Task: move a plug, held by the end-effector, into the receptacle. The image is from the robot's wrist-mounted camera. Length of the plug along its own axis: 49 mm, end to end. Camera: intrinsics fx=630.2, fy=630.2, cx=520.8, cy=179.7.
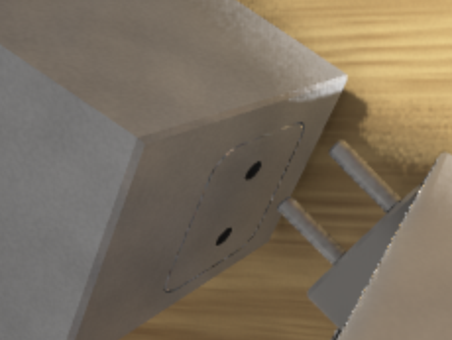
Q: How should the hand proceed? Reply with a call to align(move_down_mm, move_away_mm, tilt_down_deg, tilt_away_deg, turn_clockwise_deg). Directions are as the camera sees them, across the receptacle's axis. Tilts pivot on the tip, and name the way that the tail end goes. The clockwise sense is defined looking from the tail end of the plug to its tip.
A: align(13.6, 6.3, -11, -9, -1)

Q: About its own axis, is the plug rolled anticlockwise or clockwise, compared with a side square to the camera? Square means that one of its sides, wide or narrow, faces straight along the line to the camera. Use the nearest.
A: anticlockwise

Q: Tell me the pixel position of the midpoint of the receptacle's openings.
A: [238, 204]

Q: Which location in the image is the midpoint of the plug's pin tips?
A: [308, 174]

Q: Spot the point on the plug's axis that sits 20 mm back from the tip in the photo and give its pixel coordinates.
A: [374, 241]

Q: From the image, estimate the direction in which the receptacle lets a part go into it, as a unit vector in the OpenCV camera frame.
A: [-0.83, -0.56, 0.02]

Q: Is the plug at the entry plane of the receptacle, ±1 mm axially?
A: no

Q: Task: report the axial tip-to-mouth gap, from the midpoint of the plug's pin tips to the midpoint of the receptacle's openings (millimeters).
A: 10.1 mm

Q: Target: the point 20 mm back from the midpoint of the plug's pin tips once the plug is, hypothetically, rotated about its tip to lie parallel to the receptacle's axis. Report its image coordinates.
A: [385, 226]

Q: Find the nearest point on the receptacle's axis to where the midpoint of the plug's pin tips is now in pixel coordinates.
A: [276, 230]
